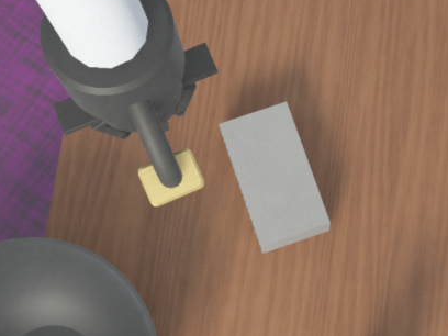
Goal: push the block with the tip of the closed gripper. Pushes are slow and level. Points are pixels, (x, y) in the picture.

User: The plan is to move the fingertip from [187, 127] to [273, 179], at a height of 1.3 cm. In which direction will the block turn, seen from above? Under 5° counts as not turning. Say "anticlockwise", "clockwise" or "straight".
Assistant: clockwise
